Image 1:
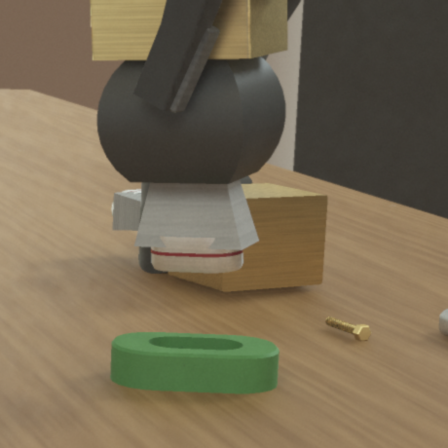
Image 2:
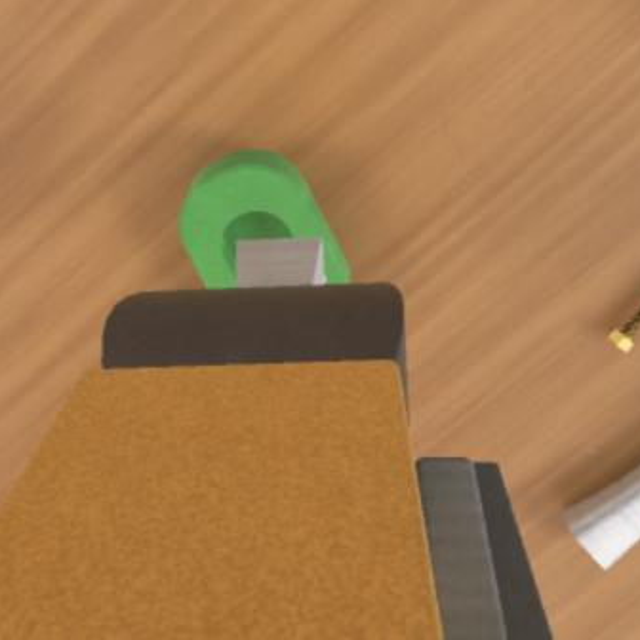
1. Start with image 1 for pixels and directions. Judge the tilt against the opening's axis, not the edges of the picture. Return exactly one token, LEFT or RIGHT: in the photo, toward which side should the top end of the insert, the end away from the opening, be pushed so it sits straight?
RIGHT
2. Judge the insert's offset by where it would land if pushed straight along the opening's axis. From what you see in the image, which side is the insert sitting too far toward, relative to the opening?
The left
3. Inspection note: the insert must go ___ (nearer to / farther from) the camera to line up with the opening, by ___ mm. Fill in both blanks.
Nearer to, 4.8 mm
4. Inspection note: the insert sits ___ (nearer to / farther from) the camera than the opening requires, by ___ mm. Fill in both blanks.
Farther from, 4.8 mm
